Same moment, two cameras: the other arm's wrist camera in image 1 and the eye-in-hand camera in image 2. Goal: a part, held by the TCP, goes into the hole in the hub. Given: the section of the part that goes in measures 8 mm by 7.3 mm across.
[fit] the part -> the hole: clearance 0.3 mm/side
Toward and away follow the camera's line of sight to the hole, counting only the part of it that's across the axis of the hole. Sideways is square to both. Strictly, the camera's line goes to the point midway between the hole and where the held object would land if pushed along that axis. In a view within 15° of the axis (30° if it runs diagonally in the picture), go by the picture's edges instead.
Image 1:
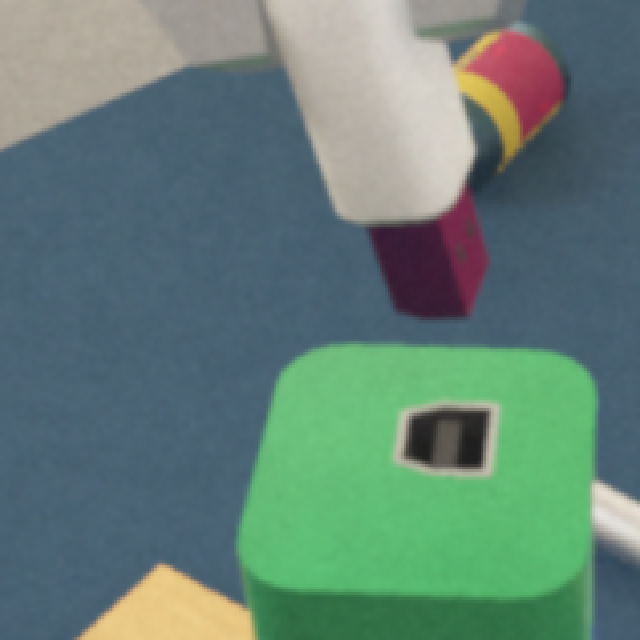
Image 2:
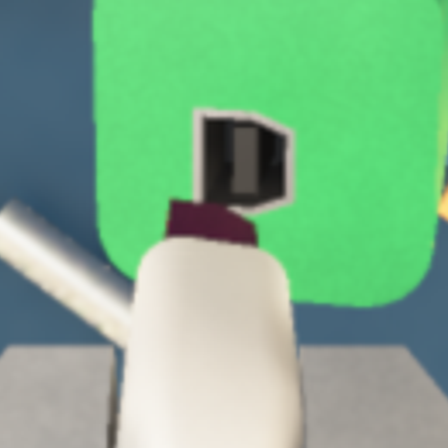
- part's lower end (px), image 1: (441, 293)
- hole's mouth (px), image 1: (446, 437)
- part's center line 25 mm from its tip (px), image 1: (366, 51)
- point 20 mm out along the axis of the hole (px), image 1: (436, 270)
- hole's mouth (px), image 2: (243, 163)
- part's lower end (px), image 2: (207, 247)
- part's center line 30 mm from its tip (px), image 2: (207, 439)
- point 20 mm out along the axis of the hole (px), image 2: (198, 247)
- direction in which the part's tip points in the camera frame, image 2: [0.00, -0.28, 0.96]
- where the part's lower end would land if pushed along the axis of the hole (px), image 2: (242, 179)
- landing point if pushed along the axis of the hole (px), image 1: (448, 426)
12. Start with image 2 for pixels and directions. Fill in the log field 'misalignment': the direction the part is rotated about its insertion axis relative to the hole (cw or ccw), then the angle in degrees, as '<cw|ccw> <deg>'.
cw 9
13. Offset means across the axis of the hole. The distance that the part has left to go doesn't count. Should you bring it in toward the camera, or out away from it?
In toward the camera
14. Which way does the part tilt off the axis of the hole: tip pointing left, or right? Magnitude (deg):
left, 11°
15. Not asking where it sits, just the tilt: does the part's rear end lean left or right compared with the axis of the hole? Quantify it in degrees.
right, 11°
